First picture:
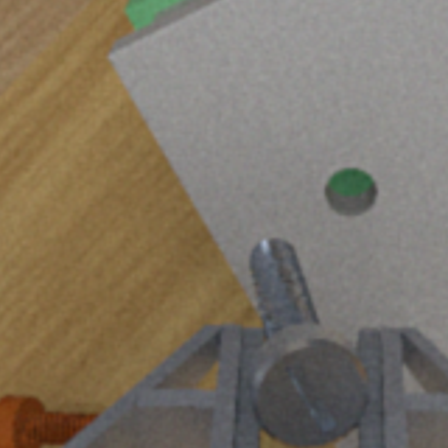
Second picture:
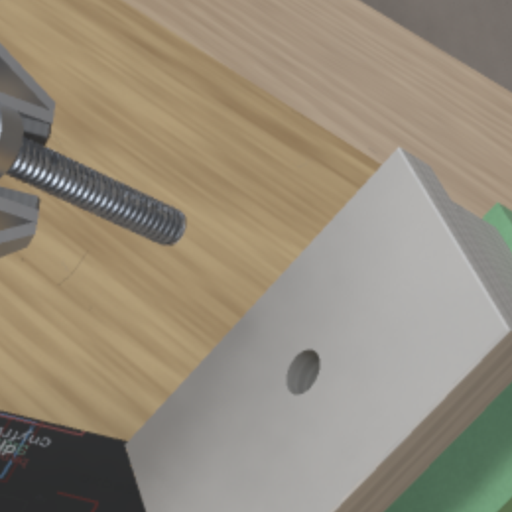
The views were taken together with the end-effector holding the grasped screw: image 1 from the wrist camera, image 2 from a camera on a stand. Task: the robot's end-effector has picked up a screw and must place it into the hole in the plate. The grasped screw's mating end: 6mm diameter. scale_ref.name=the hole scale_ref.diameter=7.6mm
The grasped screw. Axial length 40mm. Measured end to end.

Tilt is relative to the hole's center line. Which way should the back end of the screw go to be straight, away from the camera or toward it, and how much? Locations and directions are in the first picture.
Away from the camera, 6 degrees.
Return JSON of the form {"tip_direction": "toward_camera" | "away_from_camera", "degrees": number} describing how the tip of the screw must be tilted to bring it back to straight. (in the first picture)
{"tip_direction": "toward_camera", "degrees": 6}
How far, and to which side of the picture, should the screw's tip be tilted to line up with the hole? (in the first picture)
7° to the right
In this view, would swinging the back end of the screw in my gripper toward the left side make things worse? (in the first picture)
No
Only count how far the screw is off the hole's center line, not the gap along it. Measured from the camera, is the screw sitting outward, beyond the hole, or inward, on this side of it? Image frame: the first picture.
Inward
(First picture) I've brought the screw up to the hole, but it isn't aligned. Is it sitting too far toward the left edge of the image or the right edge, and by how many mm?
The left edge, 10.1 mm
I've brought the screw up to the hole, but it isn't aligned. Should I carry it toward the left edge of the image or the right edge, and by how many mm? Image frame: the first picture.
The right edge, 10.1 mm
